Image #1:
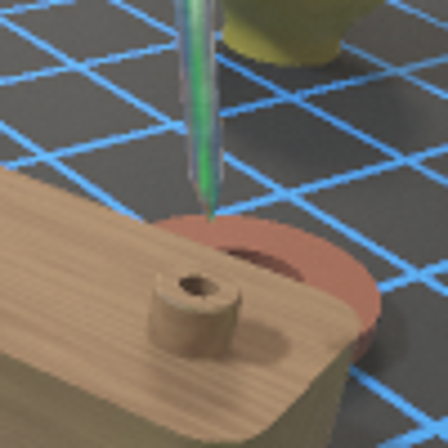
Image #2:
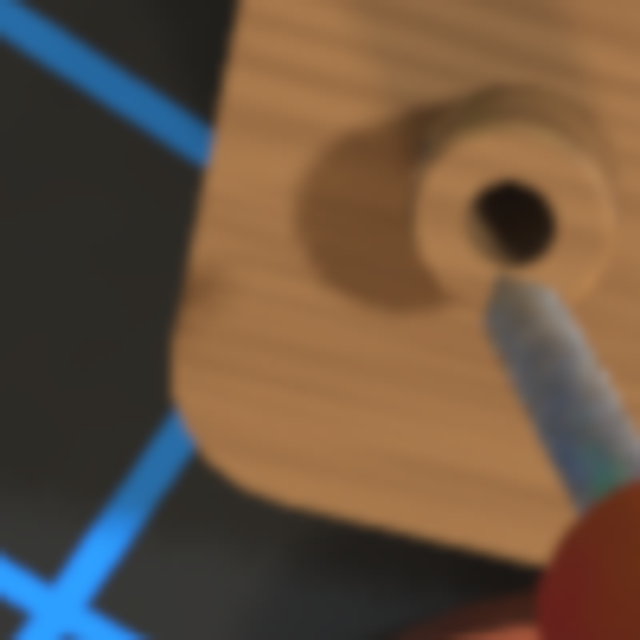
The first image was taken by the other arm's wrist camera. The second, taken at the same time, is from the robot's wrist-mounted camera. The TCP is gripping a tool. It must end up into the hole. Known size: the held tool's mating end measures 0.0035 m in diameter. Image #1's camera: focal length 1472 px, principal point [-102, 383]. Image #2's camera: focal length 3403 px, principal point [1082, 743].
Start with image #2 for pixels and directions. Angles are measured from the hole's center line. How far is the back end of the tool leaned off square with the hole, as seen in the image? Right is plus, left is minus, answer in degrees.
15°
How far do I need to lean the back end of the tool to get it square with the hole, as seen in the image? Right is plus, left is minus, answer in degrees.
-15°
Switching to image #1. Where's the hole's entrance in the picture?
[199, 286]
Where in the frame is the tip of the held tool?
[210, 221]
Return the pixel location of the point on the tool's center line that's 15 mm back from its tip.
[199, 79]
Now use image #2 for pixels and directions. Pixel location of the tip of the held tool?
[501, 278]
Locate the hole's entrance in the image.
[510, 224]
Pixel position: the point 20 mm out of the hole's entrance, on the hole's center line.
[474, 388]
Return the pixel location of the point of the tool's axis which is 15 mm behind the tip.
[573, 410]
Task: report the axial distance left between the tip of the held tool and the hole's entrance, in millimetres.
8 mm
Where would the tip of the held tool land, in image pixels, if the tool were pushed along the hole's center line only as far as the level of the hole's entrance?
[513, 220]
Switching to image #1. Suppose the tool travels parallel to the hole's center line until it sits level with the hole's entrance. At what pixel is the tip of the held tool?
[197, 286]
